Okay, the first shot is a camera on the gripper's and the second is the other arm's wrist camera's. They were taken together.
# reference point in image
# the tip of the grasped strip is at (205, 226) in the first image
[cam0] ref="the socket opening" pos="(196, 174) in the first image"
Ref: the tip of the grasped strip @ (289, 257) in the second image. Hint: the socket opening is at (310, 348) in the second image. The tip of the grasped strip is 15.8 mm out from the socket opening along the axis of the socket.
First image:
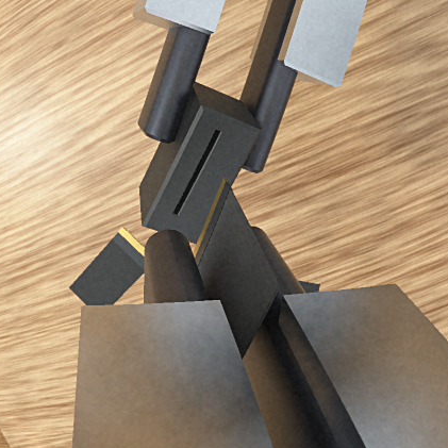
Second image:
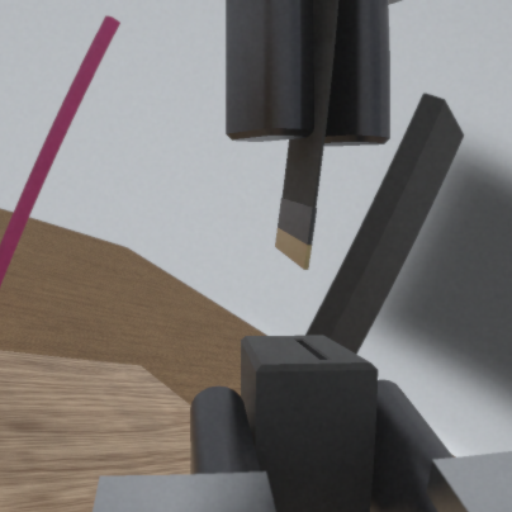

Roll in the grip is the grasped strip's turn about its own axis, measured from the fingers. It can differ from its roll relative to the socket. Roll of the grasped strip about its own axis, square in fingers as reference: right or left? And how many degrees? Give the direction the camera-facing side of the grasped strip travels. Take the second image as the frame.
Left, 19 degrees
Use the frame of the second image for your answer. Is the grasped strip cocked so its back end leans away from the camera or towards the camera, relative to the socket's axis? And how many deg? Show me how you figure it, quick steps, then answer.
If it were straight, the grasped strip would be seen about 91° from end-on
It's seen about 83° from end-on
Its back end leans 91 - 83 = 8° towards the camera, so its tip points away from the camera
So: Towards, 8 degrees
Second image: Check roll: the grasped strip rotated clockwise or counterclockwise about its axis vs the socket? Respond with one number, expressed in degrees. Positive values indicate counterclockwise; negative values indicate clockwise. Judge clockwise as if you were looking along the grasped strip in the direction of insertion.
4
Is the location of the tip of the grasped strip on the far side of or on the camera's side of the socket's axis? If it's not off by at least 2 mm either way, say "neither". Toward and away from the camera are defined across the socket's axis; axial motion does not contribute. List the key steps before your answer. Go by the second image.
The second image: tip at (289, 257), socket at (310, 348)
The first image: tip at (205, 226), socket at (196, 174)
Let g be the gap along the axis, d the offset away from the second image's camera, and s the offset to the right in the second image
s ≈ -3.7 mm
In the second image it looks 16.3 mm out along the axis: 0.99 g + 0.13 d = 16.3
In the first image it looks -1.4 mm across the axis (right is positive): -0.76 d - 0.65 s = -1.4
Solving: g = 15.8 mm, d = 5.0 mm
So: Far side
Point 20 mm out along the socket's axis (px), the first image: (207, 213)
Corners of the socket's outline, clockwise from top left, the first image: (216, 130), (220, 131), (177, 215), (173, 213)
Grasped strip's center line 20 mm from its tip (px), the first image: (214, 260)
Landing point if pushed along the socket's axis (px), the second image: (289, 344)
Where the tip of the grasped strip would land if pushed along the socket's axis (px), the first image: (197, 194)
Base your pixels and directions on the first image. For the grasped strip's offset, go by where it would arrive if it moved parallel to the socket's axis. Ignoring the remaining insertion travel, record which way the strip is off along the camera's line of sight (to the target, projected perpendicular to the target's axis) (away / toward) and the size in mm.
Away, 6.2 mm
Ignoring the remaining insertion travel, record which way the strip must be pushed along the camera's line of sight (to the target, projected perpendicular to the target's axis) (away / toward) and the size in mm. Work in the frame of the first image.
Toward, 6.2 mm
